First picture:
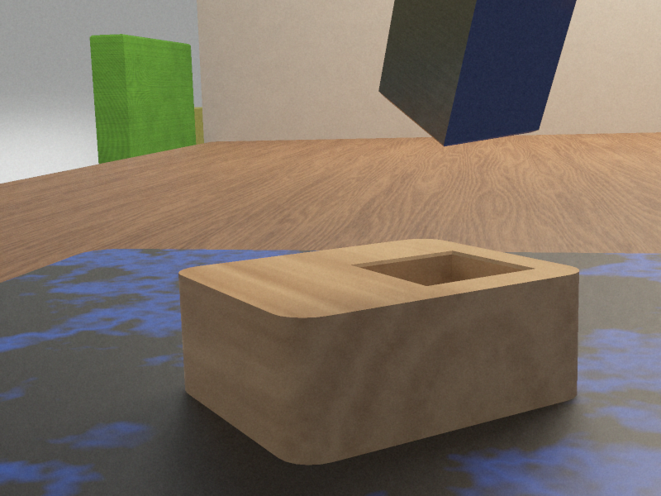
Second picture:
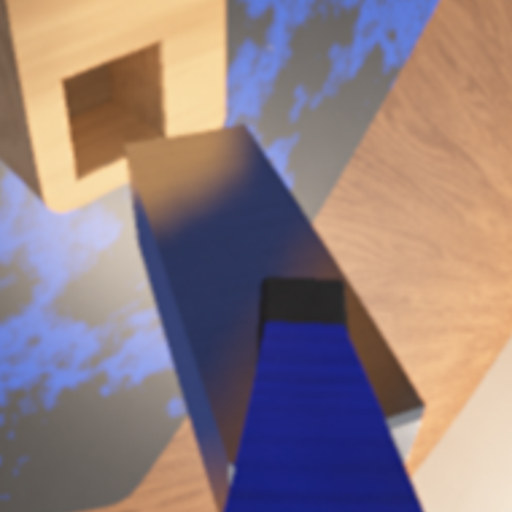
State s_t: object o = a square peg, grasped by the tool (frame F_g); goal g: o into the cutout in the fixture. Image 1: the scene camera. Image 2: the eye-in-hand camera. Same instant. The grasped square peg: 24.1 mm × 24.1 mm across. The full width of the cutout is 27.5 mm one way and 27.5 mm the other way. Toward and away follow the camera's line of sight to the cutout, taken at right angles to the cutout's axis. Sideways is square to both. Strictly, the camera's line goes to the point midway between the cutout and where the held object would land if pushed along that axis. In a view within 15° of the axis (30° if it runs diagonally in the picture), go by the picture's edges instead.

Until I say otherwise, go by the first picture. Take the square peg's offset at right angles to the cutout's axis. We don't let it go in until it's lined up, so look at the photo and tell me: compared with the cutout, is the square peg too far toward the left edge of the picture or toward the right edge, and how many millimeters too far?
Toward the right edge, 4 mm
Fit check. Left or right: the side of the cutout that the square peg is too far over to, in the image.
Right
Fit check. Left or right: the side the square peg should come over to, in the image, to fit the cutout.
Left
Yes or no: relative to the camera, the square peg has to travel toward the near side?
No
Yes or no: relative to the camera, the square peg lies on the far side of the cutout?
No
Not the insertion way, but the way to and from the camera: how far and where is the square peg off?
5 mm too close to the camera
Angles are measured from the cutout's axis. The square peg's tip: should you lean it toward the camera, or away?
toward
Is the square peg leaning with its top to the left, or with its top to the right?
Top to the right
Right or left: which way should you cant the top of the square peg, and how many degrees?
Left, 12 degrees
